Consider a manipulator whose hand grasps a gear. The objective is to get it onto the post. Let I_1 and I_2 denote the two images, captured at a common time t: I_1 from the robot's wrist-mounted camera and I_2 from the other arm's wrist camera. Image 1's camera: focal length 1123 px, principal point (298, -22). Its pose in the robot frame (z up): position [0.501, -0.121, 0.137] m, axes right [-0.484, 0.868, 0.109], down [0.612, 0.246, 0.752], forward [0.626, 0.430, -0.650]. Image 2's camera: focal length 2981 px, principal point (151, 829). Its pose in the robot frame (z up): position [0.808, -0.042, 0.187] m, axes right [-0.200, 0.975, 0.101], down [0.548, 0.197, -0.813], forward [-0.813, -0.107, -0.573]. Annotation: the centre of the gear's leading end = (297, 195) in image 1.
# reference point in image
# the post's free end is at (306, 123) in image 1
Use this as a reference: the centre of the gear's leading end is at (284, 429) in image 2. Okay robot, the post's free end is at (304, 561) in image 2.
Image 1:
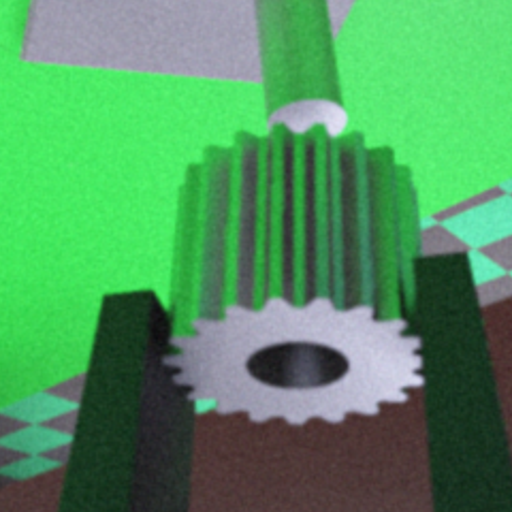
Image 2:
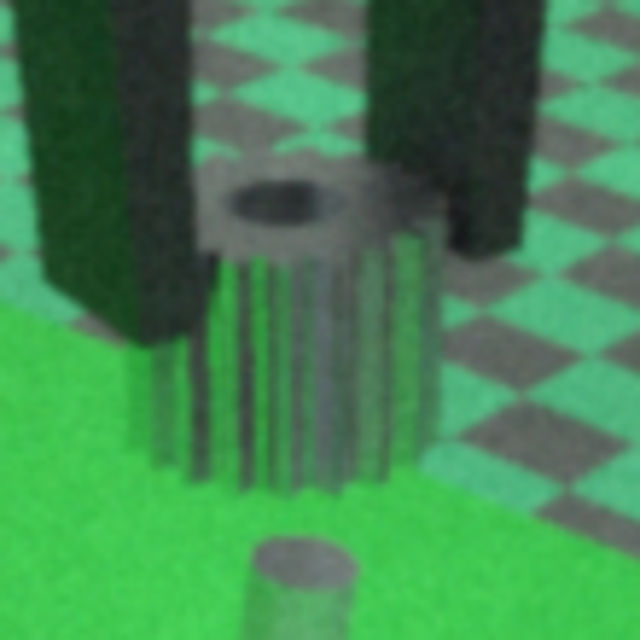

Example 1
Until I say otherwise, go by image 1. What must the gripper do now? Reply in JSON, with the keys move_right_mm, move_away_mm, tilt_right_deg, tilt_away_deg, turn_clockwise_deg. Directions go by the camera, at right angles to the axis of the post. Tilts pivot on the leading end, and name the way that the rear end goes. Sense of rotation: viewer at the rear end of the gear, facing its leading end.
{"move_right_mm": 2.0, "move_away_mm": 3.1, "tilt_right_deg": 6, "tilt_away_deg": 5, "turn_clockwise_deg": 0}

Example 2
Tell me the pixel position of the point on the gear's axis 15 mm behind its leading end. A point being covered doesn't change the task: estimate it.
(297, 324)

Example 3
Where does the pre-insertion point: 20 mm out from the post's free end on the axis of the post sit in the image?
(328, 283)

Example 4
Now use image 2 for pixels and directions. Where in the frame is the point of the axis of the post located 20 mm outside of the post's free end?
(337, 343)

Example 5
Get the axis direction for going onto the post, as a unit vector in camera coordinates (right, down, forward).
[-0.10, 0.81, 0.57]

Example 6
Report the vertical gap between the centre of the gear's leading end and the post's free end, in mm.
11 mm

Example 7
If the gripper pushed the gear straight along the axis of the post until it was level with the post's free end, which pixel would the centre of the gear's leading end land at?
(267, 546)

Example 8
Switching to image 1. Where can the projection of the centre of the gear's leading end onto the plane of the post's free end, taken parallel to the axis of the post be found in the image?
(287, 110)
